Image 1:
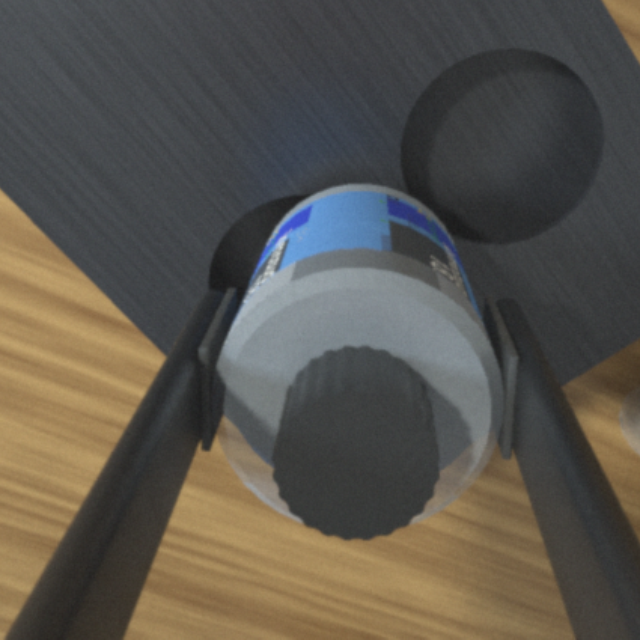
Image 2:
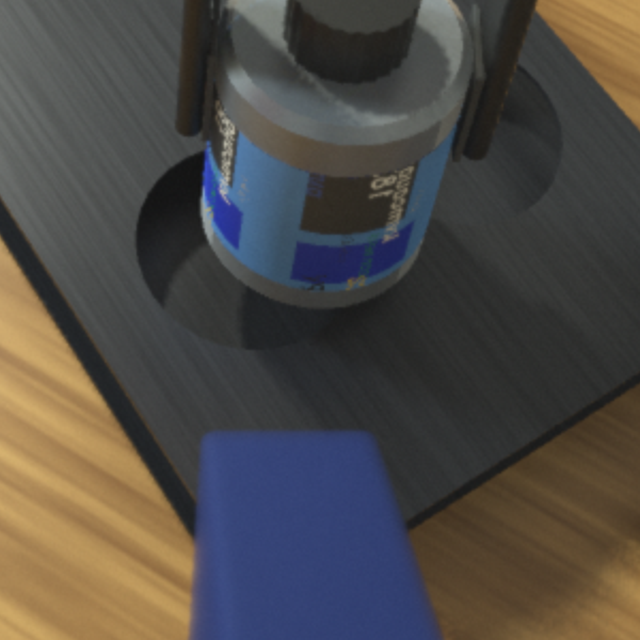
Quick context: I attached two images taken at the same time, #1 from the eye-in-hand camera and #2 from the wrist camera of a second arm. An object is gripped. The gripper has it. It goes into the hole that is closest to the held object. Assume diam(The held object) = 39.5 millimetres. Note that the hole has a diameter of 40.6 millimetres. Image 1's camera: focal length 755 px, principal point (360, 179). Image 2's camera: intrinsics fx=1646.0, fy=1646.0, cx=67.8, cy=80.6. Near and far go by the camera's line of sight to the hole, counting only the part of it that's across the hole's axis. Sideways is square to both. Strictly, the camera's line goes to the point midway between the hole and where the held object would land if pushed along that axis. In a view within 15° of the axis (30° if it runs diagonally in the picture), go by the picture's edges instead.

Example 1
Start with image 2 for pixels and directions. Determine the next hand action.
Tilt the object's tail end 6° to the right and 6° nearer to the camera, pivoting on its leading end. Shift the object 9 mm to the left and 7 mm nearer to the camera. Then push it straight in.
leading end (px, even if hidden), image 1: (360, 278)
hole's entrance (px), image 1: (307, 285)
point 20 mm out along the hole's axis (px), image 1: (307, 338)
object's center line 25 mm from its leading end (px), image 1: (359, 330)
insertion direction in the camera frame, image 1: [-0.06, -0.34, 0.94]
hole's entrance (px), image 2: (247, 244)
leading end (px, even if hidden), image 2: (311, 218)
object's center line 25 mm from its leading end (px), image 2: (327, 135)
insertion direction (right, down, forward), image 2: [-0.05, 0.51, 0.86]
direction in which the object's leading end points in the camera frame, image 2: [0.01, 0.62, 0.79]
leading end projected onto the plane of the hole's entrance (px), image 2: (306, 229)
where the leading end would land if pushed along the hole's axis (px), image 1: (359, 267)

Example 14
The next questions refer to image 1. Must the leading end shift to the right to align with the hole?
no

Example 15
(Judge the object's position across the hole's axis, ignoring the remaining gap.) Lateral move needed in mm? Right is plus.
-11 mm
